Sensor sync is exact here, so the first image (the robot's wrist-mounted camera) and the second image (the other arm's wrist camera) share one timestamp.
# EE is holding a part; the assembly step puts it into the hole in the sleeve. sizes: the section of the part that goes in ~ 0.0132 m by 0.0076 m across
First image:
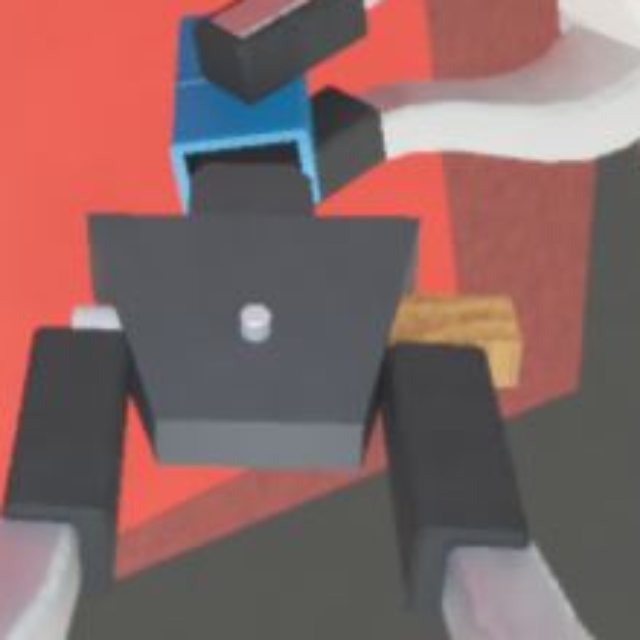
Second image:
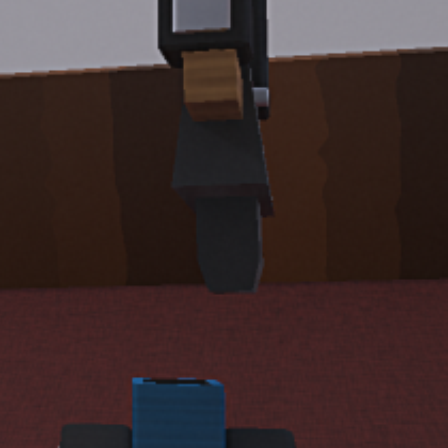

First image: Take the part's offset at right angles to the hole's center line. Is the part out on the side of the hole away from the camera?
No

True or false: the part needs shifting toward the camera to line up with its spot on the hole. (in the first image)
False

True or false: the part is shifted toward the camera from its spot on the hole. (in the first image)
True

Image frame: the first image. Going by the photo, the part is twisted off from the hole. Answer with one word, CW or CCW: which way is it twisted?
CW

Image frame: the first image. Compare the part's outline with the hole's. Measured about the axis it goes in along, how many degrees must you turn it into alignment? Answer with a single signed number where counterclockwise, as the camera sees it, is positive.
+9.0 degrees

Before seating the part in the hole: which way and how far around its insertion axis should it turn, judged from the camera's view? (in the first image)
counterclockwise 9.0°
